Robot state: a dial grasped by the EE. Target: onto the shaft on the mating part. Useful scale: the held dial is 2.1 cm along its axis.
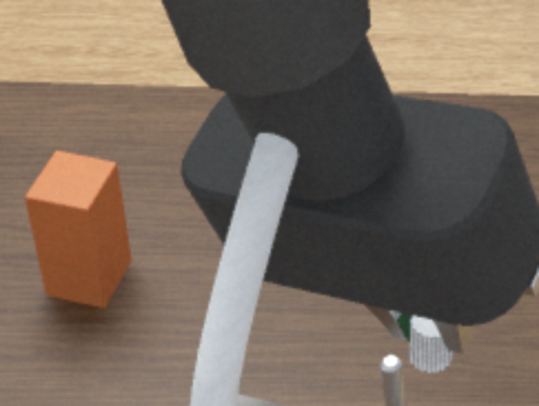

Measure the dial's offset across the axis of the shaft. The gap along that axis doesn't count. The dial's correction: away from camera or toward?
Away from the camera.

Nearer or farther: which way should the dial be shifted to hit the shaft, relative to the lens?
Farther

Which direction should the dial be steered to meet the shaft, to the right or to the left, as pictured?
It should be steered to the left.

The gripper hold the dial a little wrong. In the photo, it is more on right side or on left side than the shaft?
Right side

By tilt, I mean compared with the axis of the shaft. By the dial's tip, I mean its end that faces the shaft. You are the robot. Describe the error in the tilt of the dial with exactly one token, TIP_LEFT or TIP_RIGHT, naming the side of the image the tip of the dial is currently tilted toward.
TIP_LEFT

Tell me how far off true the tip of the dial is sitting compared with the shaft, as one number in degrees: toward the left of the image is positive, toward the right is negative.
6.1°
